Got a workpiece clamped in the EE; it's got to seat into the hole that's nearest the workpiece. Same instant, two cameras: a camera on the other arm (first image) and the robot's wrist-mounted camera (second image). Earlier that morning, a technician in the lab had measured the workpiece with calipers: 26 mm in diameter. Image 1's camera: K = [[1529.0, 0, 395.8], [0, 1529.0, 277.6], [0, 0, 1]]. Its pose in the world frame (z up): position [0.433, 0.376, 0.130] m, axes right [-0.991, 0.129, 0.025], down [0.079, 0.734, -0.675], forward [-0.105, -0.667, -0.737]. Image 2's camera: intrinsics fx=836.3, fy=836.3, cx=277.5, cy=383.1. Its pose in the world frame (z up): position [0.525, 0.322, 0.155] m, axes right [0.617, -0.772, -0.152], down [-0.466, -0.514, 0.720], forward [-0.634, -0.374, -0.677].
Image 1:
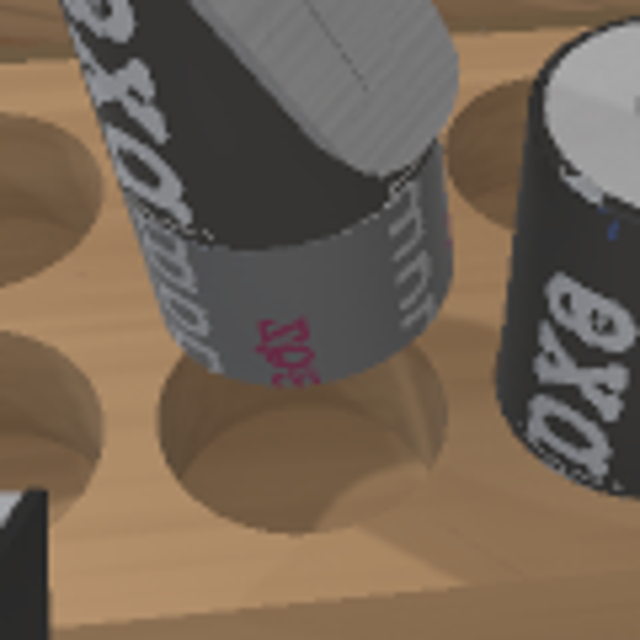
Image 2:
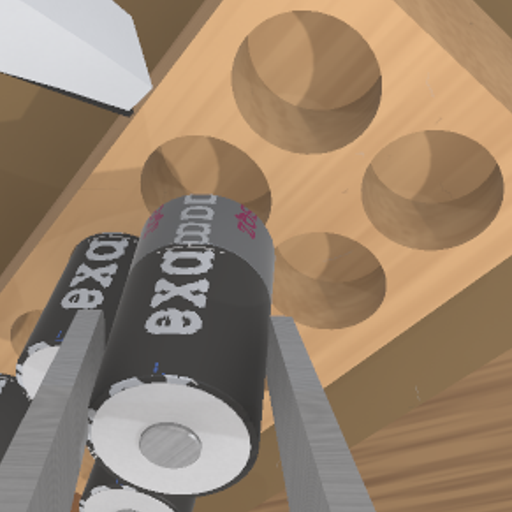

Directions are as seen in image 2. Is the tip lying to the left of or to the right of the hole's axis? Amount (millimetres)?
Right, 4.0 mm

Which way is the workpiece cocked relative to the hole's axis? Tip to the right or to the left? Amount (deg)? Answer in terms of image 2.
Left, 4°

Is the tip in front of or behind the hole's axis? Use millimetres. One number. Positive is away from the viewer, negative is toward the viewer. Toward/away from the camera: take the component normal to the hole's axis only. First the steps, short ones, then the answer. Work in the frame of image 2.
Image 2: tip at [207, 253], hole at [205, 195]
Image 1: tip at [306, 274], hole at [302, 411]
Let g be the gap along the axis, d the offset away from image 2's camera, and s the offset to the right in image 2
s ≈ 4.0 mm
In image 2 it looks 10.0 mm out along the axis: 0.6 g + 0.8 d - 0.02 s = 10.0
In image 1 it looks 0.7 mm across the axis (right is positive): 0.92 d - 0.39 s = 0.7
Solving: g = 13.5 mm, d = 2.5 mm
Answer: 2.5

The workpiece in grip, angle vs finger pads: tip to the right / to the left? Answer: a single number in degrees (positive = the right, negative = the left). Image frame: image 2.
6

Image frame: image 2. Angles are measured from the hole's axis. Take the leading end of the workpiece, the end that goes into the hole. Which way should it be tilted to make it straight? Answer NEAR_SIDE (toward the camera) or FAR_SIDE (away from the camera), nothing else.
NEAR_SIDE

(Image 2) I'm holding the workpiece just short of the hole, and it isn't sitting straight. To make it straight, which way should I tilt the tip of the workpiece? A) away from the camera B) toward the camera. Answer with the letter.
B
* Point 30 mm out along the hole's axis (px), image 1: [294, 174]
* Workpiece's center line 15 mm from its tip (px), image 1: [278, 146]
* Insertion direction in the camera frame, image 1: [-0.02, 0.68, 0.74]
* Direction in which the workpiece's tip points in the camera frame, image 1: [0.11, 0.68, 0.72]
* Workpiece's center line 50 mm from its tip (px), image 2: [171, 442]
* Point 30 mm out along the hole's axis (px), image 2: [169, 293]
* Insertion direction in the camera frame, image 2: [0.15, -0.72, 0.68]
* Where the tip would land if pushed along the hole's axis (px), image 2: [221, 212]
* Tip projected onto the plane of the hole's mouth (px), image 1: [309, 371]

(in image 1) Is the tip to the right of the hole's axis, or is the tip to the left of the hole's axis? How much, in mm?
Right, 0.7 mm

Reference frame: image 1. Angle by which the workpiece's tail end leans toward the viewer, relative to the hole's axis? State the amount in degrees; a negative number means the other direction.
-1

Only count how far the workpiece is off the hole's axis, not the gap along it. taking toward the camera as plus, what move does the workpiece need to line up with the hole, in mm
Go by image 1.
+4.7 mm

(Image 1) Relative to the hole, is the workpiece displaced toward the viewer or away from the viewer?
Away from the viewer
